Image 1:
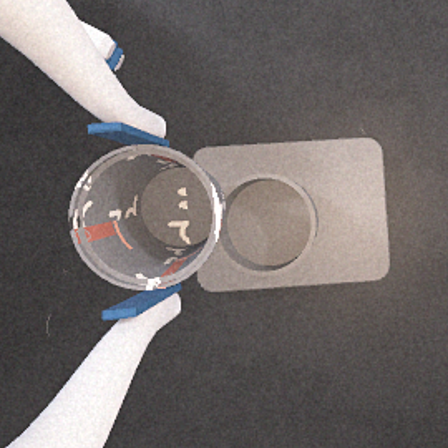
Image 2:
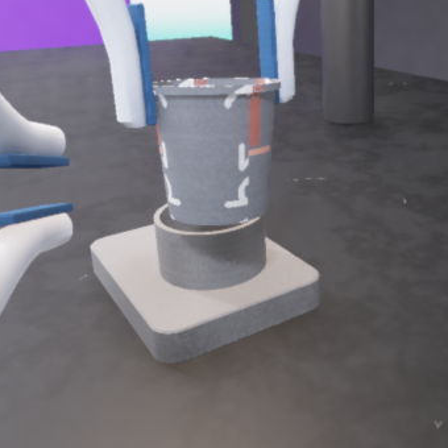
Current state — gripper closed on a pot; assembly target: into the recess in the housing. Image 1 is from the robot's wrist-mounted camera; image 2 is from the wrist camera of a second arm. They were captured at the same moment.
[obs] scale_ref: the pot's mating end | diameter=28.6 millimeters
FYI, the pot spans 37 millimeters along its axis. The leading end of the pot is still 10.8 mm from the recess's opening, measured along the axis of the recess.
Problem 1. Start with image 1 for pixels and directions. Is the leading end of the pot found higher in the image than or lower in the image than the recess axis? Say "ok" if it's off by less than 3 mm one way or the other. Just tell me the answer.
higher
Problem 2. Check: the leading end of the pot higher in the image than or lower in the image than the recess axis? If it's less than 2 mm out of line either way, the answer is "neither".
higher
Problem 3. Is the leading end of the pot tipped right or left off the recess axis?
left
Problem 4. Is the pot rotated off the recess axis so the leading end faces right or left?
left
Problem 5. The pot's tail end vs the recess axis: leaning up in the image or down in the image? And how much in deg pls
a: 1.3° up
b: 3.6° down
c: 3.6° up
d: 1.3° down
b
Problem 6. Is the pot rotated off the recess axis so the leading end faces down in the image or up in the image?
up
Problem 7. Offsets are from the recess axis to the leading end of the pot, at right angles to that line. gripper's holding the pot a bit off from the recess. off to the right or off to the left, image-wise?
to the left
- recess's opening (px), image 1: (264, 224)
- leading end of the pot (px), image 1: (182, 206)
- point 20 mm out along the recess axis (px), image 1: (254, 227)
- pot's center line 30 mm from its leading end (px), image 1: (154, 214)
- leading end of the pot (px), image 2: (219, 210)
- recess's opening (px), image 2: (209, 211)
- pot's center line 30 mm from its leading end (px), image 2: (215, 108)
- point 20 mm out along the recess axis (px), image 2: (205, 155)
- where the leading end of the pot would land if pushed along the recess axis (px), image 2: (221, 243)
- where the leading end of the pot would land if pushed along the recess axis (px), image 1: (192, 206)
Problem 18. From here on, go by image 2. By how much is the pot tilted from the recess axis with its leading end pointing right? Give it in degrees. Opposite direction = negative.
-1.8
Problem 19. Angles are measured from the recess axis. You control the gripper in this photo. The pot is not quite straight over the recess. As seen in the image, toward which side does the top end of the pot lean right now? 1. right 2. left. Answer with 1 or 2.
1
